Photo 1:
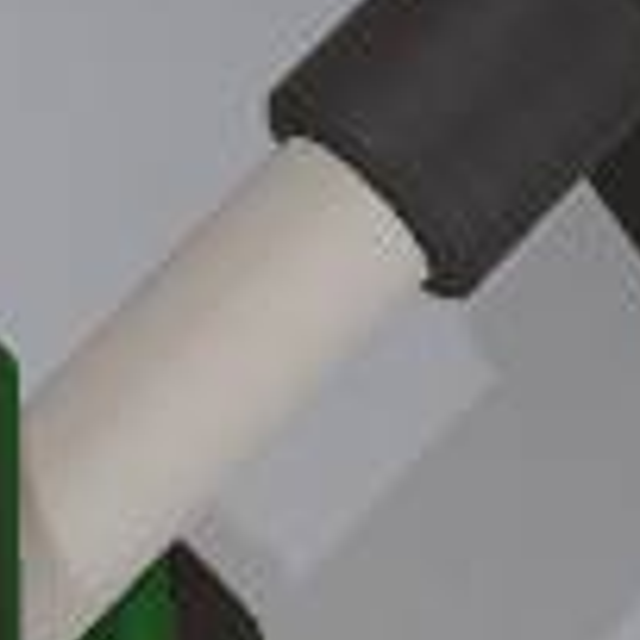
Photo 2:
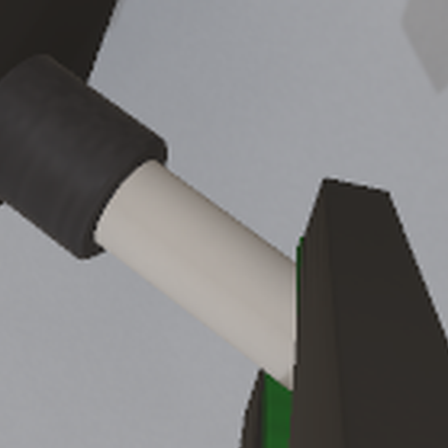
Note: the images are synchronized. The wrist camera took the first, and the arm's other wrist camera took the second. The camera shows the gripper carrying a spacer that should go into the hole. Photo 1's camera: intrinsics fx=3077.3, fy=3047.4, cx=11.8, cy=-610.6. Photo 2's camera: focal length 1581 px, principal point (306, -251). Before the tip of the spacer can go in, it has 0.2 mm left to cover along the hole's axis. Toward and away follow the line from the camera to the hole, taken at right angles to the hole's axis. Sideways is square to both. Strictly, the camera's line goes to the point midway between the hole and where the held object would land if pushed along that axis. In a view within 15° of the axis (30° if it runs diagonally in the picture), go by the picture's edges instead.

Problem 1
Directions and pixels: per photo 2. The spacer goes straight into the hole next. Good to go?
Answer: Yes. It's lined up and straight, so push it straight in.

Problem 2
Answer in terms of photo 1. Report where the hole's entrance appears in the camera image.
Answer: (359, 202)

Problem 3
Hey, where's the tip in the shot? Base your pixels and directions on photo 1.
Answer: (358, 207)

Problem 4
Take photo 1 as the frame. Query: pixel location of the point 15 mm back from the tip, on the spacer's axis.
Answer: (81, 487)

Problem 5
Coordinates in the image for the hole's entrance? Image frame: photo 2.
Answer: (125, 201)

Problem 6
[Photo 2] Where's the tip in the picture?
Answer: (127, 201)

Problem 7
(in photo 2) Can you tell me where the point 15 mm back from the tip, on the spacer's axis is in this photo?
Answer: (286, 320)

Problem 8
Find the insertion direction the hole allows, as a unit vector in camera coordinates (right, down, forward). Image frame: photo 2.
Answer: [-0.80, -0.47, 0.36]

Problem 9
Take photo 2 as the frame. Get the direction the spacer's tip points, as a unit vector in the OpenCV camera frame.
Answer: [-0.81, -0.47, 0.36]

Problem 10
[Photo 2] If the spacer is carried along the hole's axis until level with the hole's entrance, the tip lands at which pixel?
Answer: (125, 200)

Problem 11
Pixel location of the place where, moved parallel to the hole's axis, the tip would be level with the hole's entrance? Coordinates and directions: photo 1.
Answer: (361, 204)

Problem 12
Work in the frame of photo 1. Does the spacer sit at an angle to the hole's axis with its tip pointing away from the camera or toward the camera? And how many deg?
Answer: 0°
